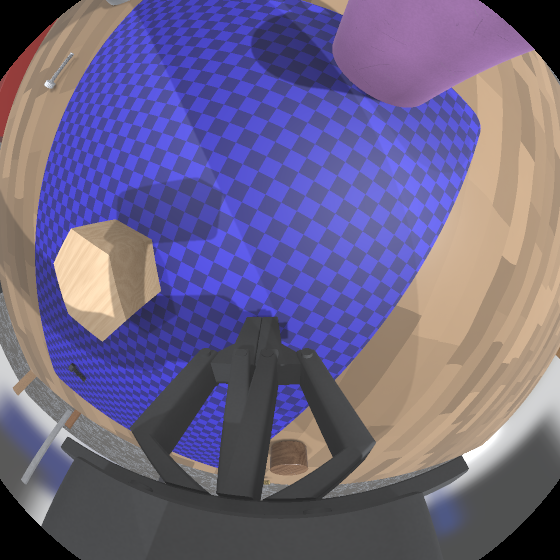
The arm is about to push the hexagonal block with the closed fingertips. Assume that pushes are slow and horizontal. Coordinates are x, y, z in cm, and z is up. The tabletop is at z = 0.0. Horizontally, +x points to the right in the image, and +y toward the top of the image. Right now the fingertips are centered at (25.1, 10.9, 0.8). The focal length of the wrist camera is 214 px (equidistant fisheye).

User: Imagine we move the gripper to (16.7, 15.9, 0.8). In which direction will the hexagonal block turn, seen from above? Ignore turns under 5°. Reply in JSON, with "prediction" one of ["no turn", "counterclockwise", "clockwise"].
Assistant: {"prediction": "counterclockwise"}
